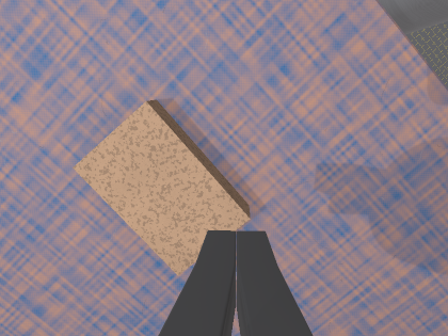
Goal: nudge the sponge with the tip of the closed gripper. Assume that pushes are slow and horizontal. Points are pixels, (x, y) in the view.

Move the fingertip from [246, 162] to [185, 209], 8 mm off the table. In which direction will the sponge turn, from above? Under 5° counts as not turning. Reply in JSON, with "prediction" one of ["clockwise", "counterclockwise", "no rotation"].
{"prediction": "clockwise"}
